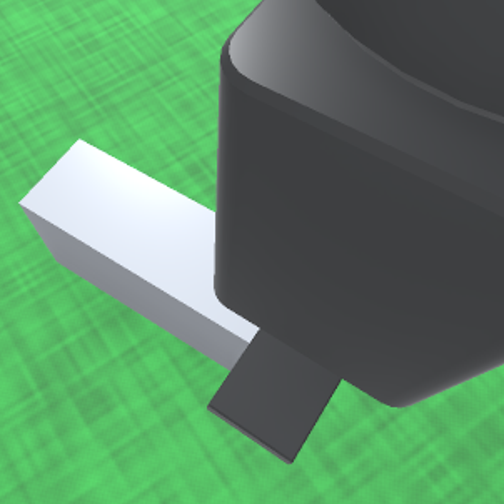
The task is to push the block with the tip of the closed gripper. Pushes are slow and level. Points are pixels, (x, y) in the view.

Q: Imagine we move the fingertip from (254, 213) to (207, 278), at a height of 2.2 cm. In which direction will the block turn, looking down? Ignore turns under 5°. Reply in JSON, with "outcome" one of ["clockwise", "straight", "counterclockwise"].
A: {"outcome": "clockwise"}

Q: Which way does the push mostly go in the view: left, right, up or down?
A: down
